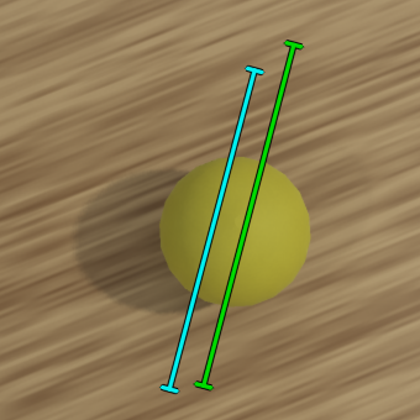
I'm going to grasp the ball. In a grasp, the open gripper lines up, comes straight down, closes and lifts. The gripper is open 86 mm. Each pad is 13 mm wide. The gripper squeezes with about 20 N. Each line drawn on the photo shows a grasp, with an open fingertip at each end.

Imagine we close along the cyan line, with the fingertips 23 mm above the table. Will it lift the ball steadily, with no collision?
Yes.
